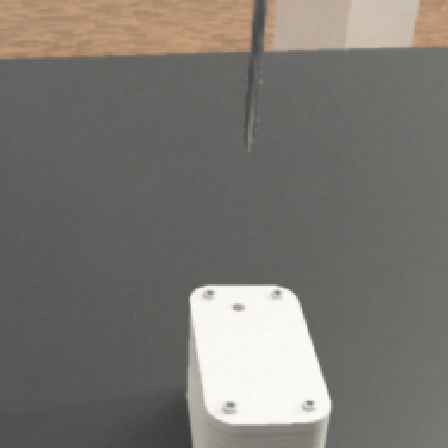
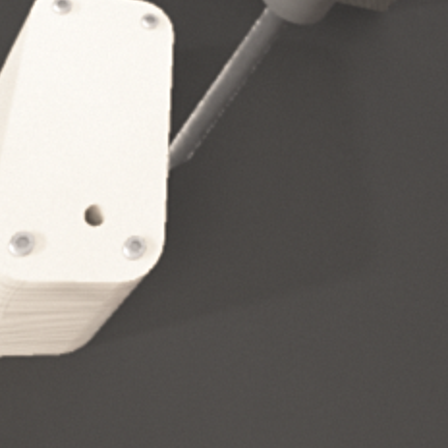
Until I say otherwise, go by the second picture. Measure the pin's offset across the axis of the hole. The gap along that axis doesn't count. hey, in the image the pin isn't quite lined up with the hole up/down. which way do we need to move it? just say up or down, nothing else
up
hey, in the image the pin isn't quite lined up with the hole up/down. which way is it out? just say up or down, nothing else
down
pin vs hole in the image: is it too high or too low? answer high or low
low
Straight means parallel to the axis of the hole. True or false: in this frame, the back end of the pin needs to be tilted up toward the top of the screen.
False
